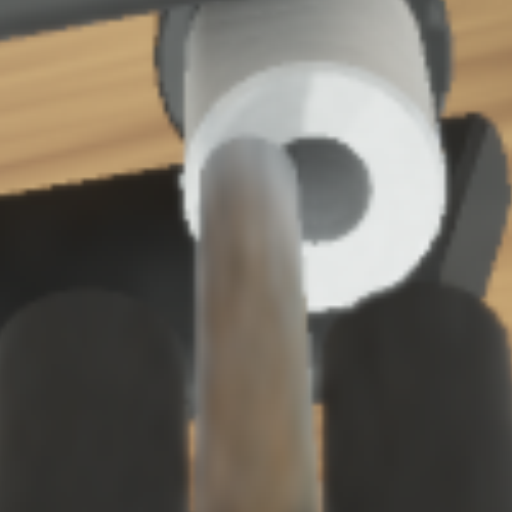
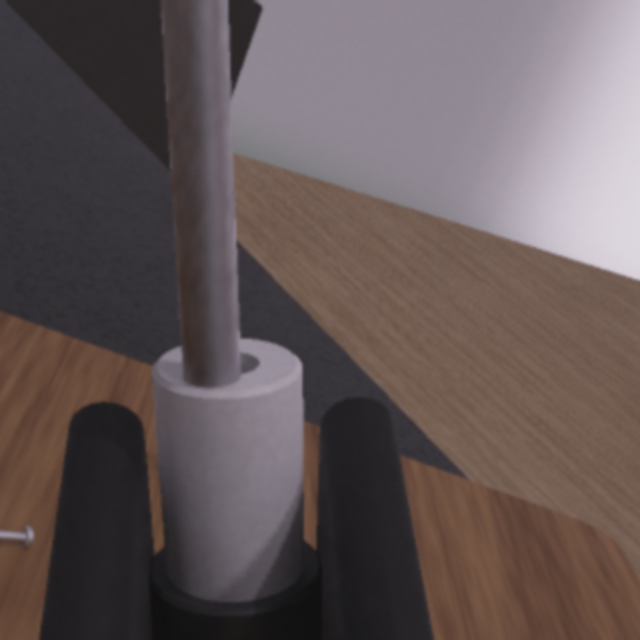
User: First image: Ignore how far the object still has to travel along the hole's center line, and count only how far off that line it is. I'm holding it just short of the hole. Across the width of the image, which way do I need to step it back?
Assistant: To the right.

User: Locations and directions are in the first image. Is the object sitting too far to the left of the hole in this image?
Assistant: Yes

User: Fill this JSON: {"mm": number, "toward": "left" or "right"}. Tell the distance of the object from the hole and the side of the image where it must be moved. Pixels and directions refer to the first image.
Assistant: {"mm": 3, "toward": "right"}
